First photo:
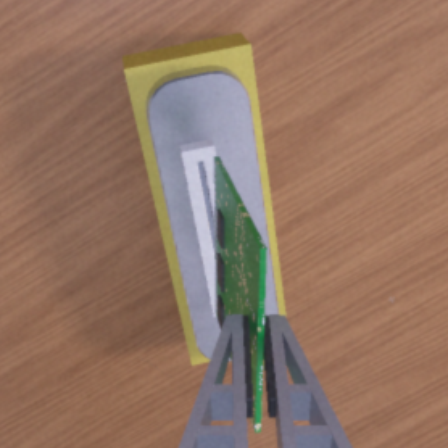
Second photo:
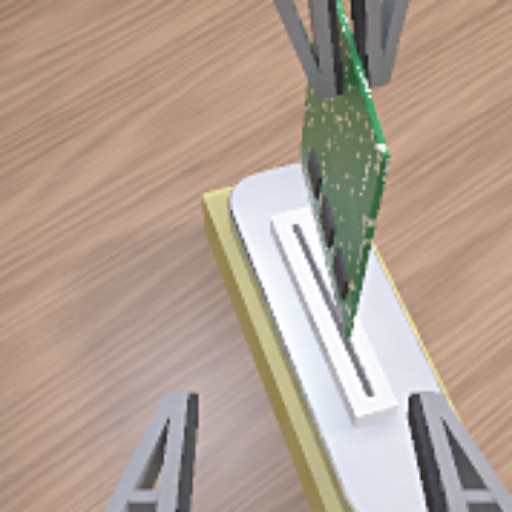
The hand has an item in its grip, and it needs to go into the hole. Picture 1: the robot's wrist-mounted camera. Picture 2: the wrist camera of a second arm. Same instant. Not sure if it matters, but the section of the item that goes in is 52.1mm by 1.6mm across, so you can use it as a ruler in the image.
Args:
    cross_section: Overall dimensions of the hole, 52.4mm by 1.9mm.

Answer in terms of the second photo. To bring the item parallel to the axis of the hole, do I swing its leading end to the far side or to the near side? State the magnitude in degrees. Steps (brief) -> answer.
Leading end at (323,244)
50 mm back along its center line: (348,81)
If it were straight, that would be at (340,83)
The difference has a component of 2.5 px to the far side
At about 3.83 px/mm, that's 2.5 / 3.83 = 0.7 mm
Its tail end leans asin(0.7 / 50) = 1° that way, so its leading end points to the near side
=> 1° to the far side
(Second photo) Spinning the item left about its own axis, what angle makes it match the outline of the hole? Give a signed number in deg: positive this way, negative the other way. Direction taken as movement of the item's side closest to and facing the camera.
-9
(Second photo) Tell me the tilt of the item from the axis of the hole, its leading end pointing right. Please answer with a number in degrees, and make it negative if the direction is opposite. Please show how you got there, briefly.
Leading end at (323,244)
50 mm back along its center line: (348,81)
If it were straight, that would be at (340,83)
The difference has a component of 7.0 px right
At about 5.32 px/mm, that's 7.0 / 5.32 = 1.3 mm
Its tail end leans asin(1.3 / 50) = 1° that way, so its leading end points left
=> -1
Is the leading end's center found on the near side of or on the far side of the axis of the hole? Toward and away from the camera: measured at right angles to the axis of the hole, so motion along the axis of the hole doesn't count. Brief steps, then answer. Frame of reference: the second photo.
The second photo: leading end at (323,244), hole at (330,305)
The first photo: leading end at (217,238), hole at (214,237)
Let g be the gap along the axis, d the offset away from the second photo's camera, and s the offset to the right in the second photo
s ≈ -3.3 mm
In the second photo it looks 13.6 mm out along the axis: 0.56 g + 0.83 d + 0.01 s = 13.6
In the first photo it looks 0.7 mm out along the axis: 0.47 g - 0.75 d + 0.48 s = 0.7
Solving: g = 15.0 mm, d = 6.3 mm
=> far side
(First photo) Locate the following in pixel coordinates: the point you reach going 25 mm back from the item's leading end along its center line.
(233,279)
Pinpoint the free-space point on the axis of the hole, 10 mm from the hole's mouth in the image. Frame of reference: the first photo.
(218,251)
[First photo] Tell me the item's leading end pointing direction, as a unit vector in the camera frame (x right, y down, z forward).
[-0.18, -0.51, 0.84]
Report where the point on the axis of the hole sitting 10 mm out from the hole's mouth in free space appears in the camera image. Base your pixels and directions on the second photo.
(333,281)
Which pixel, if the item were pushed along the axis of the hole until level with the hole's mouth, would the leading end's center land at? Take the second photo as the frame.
(319,282)
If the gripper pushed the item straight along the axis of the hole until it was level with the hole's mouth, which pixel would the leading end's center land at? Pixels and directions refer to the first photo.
(210,217)
